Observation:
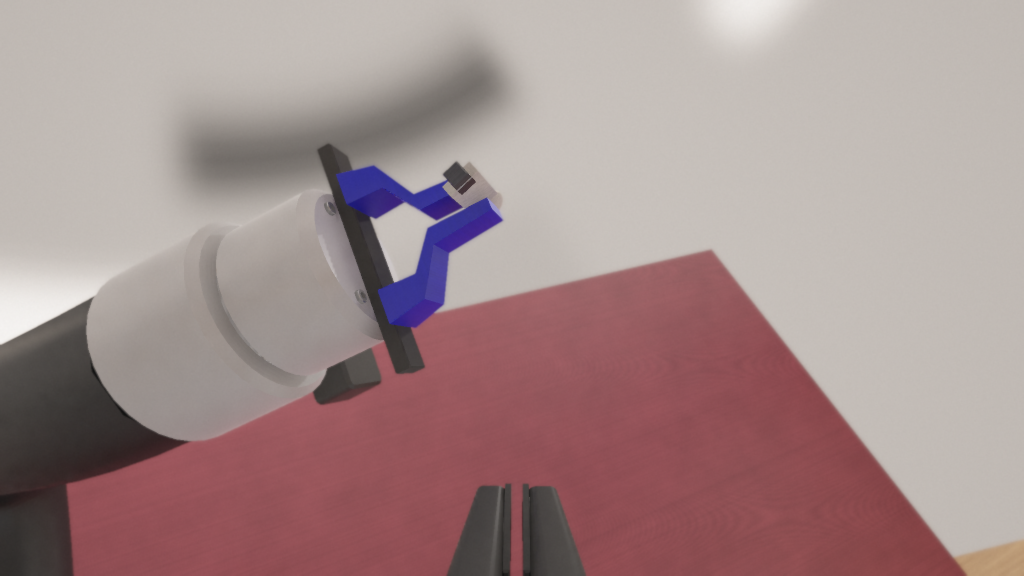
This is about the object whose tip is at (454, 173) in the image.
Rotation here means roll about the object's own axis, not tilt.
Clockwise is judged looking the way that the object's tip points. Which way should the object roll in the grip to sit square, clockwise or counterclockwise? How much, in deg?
18° counterclockwise
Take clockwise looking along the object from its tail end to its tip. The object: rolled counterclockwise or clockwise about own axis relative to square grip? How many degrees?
18° clockwise
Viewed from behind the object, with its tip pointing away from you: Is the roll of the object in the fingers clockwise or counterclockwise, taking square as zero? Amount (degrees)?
18° clockwise
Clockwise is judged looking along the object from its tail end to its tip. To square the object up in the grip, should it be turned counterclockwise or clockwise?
counterclockwise
